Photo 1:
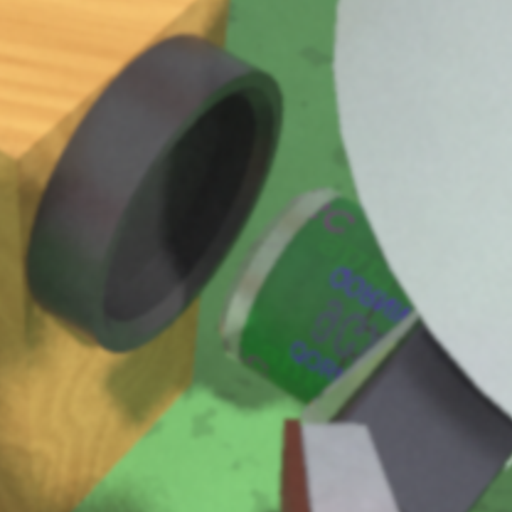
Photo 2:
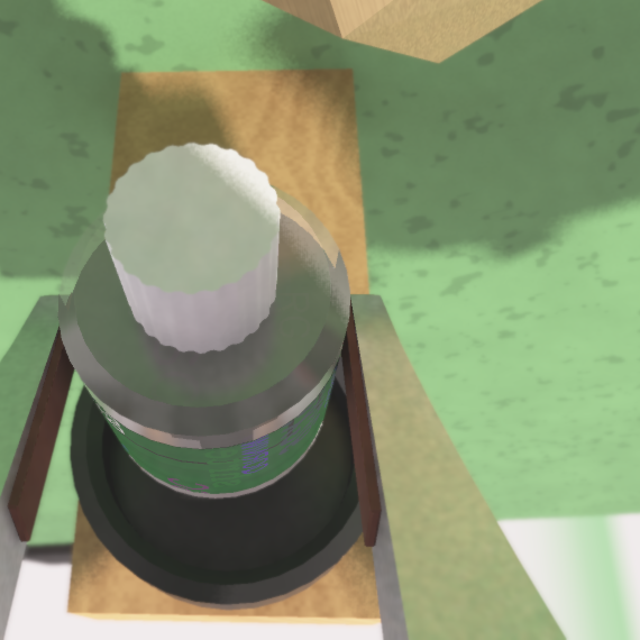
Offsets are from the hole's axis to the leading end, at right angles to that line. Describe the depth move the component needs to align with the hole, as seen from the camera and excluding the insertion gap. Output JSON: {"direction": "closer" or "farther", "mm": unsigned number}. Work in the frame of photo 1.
{"direction": "closer", "mm": 2}
